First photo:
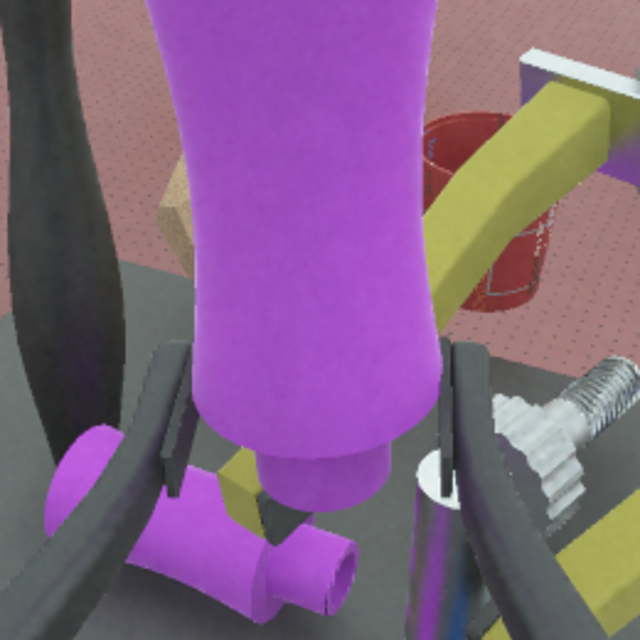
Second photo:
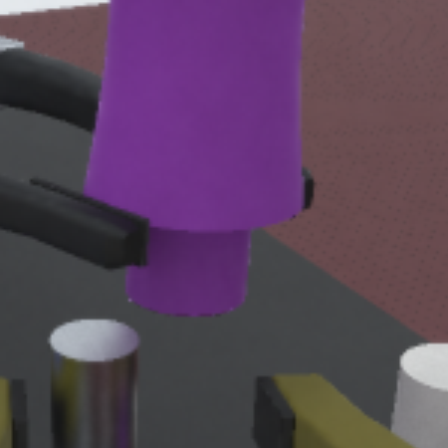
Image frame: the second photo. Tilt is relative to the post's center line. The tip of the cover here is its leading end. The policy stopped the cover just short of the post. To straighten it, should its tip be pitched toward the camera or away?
Its tip should be pitched away from the camera.
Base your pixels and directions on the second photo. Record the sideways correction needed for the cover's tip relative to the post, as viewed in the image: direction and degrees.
Right, 2°
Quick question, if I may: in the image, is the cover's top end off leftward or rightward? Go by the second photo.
It is off 2° rightward.
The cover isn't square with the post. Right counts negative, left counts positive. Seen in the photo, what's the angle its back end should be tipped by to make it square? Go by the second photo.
2°
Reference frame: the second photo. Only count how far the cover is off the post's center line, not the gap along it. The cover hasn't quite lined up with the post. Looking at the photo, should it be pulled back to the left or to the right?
It should be pulled back to the left.
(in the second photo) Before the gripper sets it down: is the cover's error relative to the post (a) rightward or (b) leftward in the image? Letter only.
a
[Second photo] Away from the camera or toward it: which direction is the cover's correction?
Toward the camera.
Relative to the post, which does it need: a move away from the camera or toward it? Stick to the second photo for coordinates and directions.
toward
